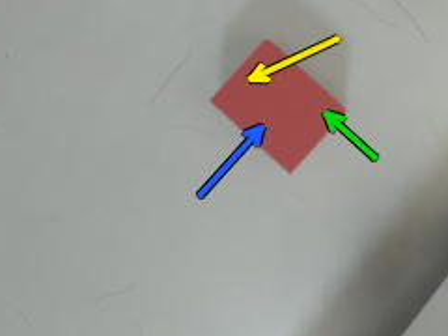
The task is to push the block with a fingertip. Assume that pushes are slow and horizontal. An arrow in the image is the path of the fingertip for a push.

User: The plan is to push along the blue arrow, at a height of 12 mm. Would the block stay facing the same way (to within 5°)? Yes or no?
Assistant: Yes
